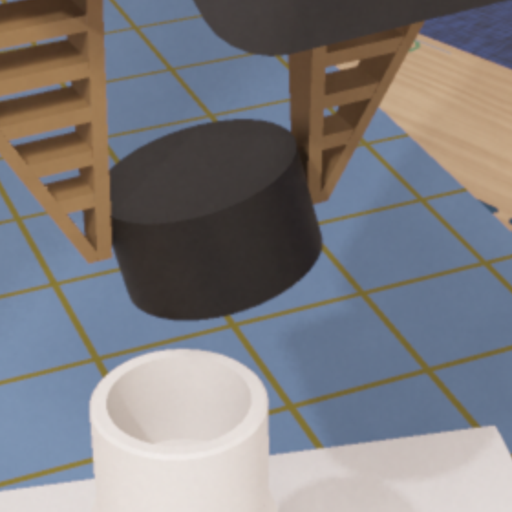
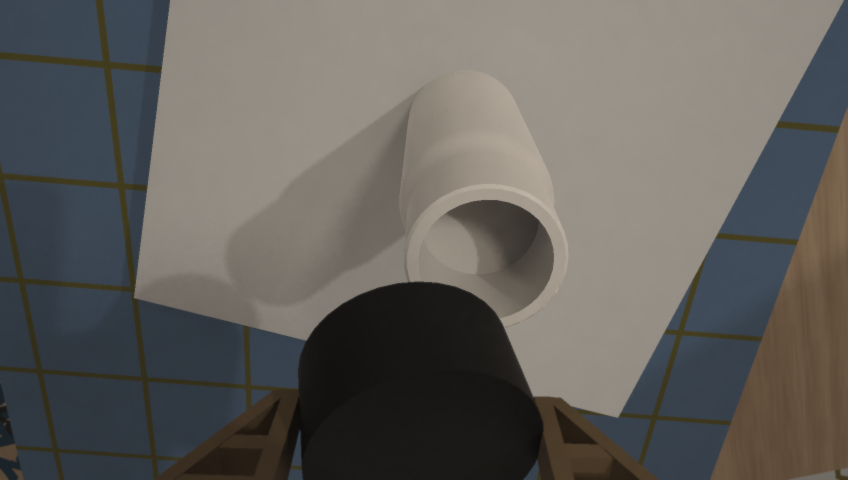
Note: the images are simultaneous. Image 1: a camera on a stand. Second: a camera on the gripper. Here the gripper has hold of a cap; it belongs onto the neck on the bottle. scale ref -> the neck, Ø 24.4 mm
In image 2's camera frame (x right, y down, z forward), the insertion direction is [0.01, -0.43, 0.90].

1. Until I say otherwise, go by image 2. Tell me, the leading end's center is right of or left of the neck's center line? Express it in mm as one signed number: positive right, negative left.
-12.0
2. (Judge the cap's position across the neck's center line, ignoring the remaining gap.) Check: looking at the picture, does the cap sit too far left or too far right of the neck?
Too far left
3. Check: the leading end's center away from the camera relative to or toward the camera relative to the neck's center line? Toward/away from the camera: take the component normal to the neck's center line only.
away
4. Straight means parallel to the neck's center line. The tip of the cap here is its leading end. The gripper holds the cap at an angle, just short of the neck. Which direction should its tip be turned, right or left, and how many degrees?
Right, 11 degrees
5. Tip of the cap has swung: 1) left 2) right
1
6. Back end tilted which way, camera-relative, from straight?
Away from the camera.
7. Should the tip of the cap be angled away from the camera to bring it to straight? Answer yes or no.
yes
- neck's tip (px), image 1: (178, 399)
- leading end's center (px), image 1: (225, 264)
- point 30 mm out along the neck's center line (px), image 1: (171, 211)
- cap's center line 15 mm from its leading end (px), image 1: (196, 171)
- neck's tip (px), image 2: (486, 262)
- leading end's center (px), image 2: (405, 364)
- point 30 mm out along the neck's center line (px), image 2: (507, 392)
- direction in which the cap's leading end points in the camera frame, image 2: [-0.18, -0.56, 0.81]
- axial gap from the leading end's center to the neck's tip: 13.7 mm
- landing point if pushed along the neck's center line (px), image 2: (408, 310)
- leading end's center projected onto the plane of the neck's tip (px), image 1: (227, 344)
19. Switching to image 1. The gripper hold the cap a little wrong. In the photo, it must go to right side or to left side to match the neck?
Left side
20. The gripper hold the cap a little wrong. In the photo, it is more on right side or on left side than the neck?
Right side
